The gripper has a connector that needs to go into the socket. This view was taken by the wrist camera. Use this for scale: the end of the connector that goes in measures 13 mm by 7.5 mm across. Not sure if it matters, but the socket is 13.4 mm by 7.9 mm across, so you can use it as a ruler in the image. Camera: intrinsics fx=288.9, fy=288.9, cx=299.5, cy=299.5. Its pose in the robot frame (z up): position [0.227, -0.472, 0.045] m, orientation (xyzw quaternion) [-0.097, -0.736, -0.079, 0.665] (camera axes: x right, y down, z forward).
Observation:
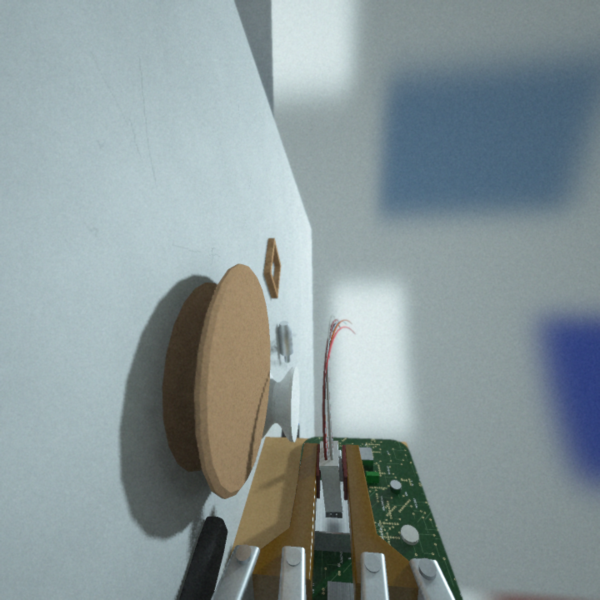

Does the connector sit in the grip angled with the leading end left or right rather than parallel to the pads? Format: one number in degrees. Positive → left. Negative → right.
-5
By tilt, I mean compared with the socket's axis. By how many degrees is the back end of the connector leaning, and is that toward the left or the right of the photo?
5°, toward the left.
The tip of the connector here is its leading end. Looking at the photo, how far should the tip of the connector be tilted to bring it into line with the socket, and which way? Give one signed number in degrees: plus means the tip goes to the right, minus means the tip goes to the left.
-5°
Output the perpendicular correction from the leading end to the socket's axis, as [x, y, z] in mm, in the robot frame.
[-6.5, 0.0, -0.1]
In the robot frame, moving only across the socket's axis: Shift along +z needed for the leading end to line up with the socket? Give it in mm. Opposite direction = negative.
-0.1
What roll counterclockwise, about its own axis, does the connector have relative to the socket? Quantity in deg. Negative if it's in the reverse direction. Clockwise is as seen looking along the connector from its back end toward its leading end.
0
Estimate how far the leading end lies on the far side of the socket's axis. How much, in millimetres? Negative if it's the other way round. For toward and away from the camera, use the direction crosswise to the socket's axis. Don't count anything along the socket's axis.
-6.5
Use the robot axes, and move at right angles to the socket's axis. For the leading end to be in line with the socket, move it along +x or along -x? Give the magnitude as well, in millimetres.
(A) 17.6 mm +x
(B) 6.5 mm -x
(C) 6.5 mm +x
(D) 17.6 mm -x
B
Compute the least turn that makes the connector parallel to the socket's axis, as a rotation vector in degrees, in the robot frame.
[-5, 0, 2]
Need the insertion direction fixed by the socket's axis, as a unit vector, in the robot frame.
[0.00, 1.00, 0.00]
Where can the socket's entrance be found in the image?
(333, 504)
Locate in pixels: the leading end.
(333, 499)
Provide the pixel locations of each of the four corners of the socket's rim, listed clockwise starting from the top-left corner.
(325, 491), (341, 492), (342, 518), (325, 517)
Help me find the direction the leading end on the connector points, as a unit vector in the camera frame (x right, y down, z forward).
[0.11, 0.97, 0.21]
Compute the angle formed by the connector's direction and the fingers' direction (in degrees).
91°
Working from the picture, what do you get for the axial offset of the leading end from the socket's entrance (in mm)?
10.5 mm
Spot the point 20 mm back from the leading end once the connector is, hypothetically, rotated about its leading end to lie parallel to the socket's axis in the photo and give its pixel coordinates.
(333, 462)
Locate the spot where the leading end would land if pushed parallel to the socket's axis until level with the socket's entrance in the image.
(334, 517)
